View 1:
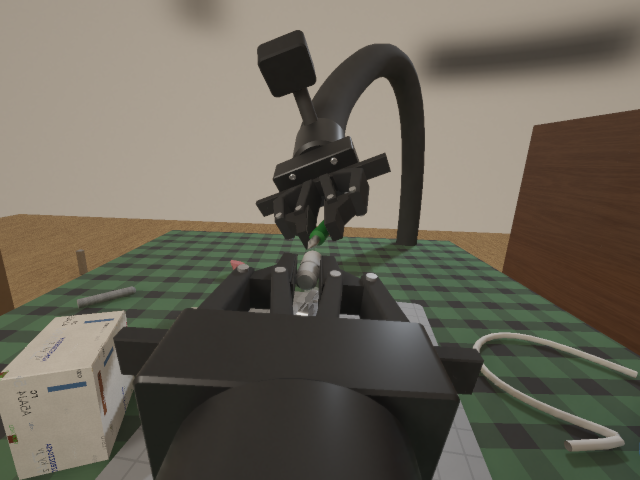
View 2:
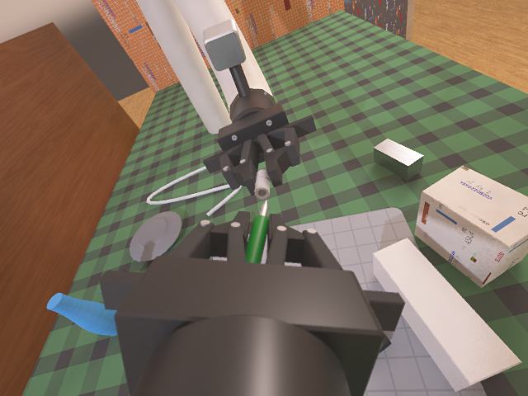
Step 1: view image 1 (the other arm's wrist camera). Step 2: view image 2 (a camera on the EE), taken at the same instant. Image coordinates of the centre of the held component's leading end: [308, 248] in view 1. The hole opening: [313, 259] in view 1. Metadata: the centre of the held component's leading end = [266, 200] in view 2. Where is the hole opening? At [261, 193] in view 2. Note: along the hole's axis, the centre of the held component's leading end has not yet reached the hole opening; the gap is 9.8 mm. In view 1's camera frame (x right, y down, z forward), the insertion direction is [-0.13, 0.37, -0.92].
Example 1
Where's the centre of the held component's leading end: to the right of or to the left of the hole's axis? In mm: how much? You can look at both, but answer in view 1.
4.6 mm left
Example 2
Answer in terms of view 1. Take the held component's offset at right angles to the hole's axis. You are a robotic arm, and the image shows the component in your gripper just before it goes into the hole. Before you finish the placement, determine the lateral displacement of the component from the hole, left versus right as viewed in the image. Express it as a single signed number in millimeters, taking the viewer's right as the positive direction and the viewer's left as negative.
-4.6 mm
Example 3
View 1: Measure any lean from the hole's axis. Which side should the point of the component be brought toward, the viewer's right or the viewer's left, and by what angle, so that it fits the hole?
The viewer's right, 8°
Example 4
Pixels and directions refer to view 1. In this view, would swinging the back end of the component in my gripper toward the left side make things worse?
No
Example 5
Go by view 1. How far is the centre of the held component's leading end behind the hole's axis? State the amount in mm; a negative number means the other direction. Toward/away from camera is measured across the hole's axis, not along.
-0.1
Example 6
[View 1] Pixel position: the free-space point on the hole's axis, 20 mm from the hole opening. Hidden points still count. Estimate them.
[318, 245]
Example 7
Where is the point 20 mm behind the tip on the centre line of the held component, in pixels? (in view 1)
[318, 237]
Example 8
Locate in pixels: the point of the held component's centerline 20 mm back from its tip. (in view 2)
[261, 223]
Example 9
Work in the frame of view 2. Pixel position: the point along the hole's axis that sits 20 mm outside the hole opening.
[260, 213]
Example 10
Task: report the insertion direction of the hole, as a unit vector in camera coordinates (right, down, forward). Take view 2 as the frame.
[0.04, -0.65, 0.76]
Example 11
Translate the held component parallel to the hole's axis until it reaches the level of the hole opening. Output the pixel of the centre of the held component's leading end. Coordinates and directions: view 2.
[267, 190]
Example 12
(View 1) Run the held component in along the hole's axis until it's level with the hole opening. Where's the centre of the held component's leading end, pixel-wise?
[305, 256]
